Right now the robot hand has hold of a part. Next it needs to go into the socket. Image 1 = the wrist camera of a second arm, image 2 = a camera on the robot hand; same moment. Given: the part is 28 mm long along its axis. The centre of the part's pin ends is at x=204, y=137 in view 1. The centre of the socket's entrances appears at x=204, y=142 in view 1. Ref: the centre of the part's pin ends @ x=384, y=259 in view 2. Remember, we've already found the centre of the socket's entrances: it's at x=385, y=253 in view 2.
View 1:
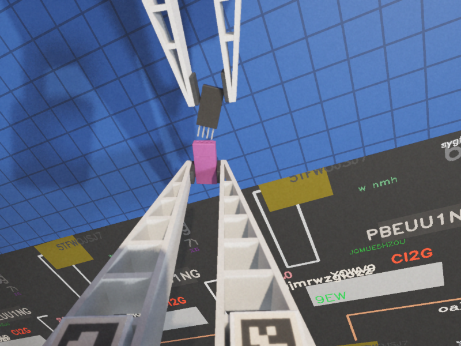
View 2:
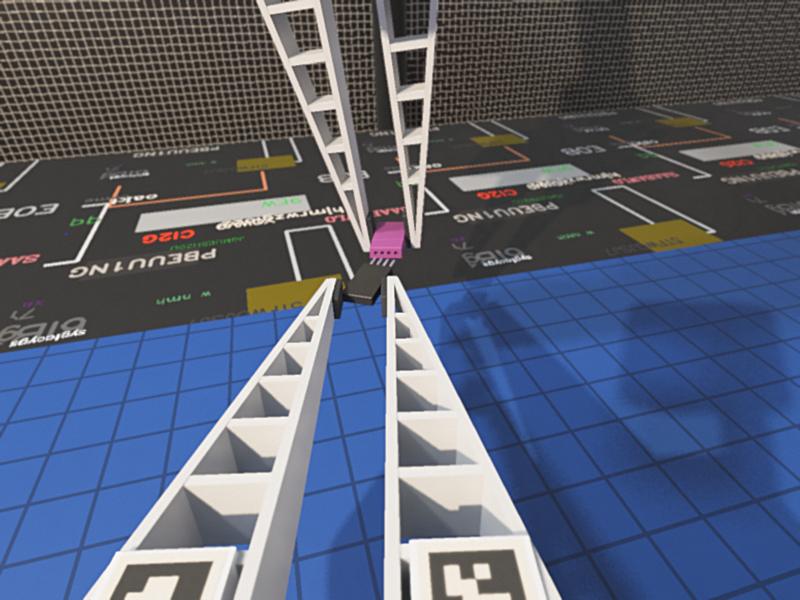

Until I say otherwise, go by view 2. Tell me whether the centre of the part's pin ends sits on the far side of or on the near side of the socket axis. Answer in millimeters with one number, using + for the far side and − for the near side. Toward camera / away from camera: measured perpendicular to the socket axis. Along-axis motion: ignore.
1.8
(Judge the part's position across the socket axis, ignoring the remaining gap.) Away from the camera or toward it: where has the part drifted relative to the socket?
Away from it
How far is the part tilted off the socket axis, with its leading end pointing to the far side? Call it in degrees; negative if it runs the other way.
-8
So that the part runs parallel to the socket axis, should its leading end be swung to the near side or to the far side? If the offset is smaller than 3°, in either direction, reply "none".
Far side
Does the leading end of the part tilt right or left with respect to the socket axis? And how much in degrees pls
Right, 11°
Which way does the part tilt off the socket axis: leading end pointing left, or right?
Right
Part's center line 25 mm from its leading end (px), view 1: x=213, y=92
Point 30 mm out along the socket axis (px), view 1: x=199, y=86
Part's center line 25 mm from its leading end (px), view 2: x=359, y=295
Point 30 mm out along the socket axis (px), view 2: x=374, y=291
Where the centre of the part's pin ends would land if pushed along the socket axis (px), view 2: x=385, y=257
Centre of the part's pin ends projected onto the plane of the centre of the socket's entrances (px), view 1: x=204, y=140
